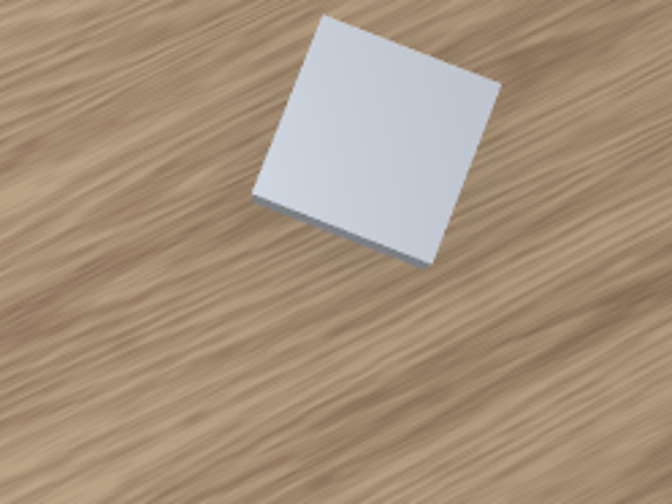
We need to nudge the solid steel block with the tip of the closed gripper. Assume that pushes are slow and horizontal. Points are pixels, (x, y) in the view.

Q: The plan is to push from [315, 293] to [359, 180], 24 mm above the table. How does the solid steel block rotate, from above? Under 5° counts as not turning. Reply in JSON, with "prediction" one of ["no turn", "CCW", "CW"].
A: {"prediction": "no turn"}
